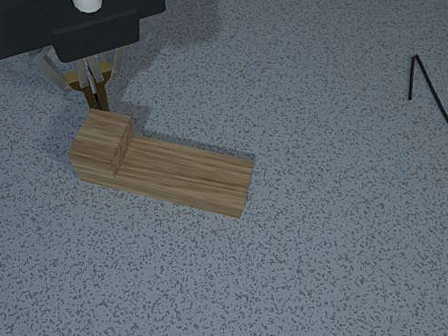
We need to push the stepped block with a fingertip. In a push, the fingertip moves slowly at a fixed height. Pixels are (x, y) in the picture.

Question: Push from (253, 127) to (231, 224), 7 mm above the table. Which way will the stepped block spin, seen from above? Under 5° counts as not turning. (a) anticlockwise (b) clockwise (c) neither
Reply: b
